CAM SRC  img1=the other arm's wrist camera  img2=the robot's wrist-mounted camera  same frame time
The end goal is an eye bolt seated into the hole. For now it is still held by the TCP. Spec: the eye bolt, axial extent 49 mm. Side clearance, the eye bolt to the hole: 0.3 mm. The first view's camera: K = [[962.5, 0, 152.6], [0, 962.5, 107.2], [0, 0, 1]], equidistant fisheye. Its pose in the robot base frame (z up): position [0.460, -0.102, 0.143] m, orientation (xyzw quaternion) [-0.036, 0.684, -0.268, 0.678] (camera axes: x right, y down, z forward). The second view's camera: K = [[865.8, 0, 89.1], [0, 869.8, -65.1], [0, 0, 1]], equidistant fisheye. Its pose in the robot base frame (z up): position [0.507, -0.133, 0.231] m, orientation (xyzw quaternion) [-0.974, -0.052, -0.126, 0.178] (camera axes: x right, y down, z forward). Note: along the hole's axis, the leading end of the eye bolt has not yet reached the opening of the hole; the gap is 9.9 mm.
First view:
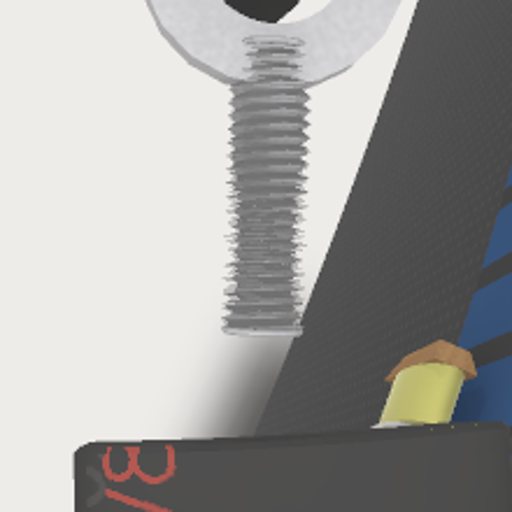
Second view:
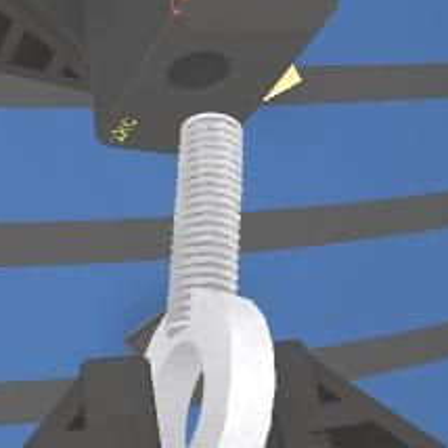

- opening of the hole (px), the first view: (280,438)
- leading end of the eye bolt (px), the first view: (261,333)
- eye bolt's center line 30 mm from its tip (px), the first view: (271,19)
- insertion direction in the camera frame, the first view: [0.03, 0.95, -0.31]
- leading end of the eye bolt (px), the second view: (211,129)
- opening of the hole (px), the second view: (199,73)
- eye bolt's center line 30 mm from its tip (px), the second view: (198,356)
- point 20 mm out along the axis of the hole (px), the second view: (222,204)
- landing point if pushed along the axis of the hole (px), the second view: (200,66)
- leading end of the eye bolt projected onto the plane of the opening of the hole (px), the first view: (266,439)

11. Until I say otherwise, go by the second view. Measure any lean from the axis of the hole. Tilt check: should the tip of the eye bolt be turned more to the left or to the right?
left

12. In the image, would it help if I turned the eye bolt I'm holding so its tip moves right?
No

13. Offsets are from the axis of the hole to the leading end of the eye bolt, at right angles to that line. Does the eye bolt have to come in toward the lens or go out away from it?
out

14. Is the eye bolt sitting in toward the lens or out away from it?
in

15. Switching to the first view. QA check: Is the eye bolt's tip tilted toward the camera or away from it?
The tip is tilted 10° away from the camera.
